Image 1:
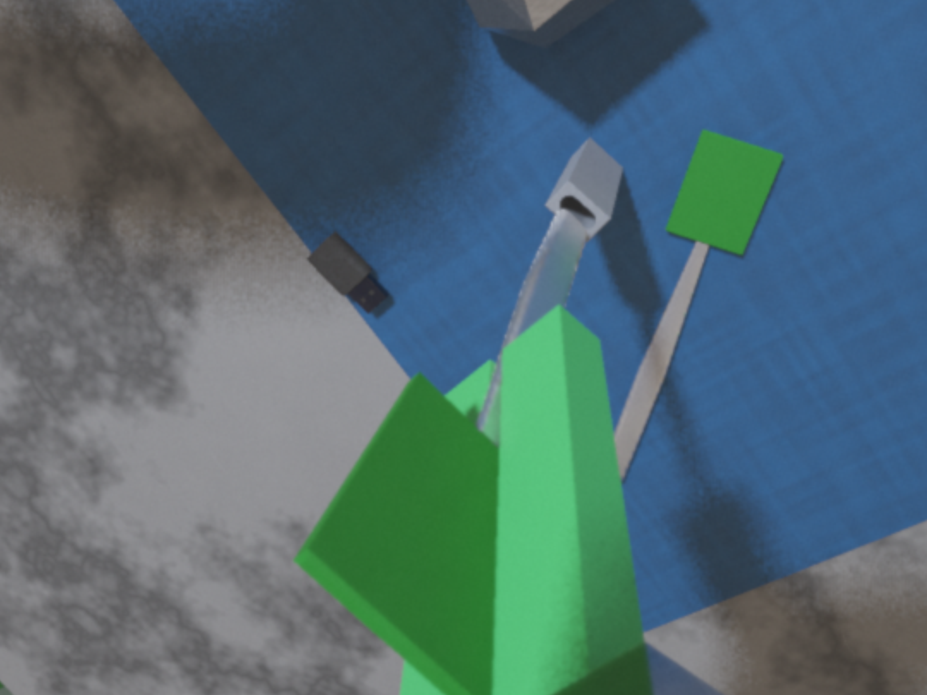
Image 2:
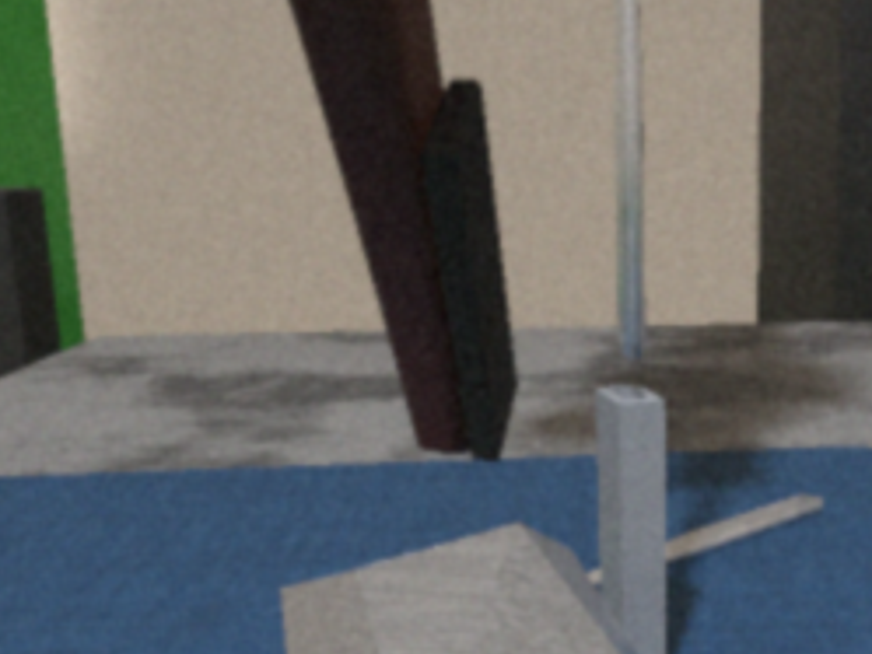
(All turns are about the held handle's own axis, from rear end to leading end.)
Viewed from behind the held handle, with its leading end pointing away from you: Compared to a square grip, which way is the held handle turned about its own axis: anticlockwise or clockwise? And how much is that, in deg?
Anticlockwise, 1.1 deg
